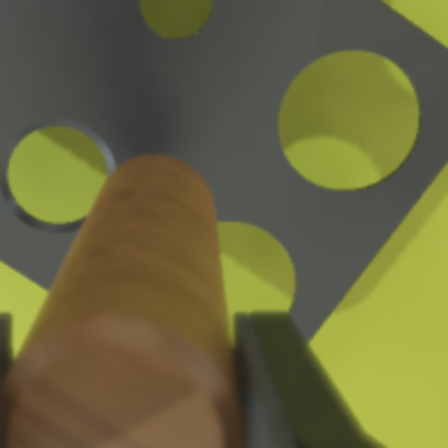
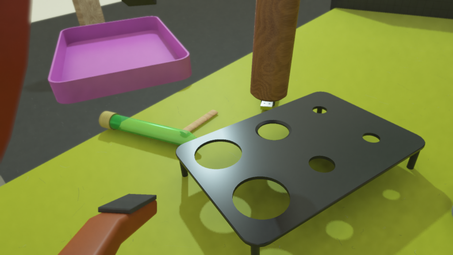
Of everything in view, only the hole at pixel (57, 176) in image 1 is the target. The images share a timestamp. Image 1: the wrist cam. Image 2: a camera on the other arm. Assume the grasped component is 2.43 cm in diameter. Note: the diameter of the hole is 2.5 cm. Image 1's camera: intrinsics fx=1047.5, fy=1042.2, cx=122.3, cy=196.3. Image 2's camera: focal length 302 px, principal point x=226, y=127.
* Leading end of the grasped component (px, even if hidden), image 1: x=155, y=211
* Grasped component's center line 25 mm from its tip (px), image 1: x=150, y=236
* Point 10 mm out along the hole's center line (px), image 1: x=55, y=185
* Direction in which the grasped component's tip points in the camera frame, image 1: [0.06, -0.17, 0.98]
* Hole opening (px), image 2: x=273, y=129
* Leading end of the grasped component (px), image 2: x=268, y=94
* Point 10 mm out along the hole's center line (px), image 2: x=273, y=118
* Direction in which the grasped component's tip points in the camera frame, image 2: [-0.02, 0.85, 0.53]
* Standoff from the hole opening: 42.9 mm
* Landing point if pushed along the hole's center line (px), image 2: x=267, y=146
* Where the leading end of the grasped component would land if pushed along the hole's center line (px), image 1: x=150, y=168
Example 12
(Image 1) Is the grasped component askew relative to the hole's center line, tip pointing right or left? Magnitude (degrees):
3.6 degrees right
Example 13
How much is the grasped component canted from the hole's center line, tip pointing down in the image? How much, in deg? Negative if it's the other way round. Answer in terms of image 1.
3.3
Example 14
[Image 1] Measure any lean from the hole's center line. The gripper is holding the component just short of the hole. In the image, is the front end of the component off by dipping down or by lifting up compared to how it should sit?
down
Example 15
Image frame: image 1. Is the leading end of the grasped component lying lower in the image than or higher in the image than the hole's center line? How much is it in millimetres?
2.1 mm higher
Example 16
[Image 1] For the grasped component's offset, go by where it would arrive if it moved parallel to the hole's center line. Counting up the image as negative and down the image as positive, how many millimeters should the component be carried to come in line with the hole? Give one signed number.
+2.1 mm
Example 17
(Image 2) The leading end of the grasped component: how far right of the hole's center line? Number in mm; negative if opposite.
-4.4
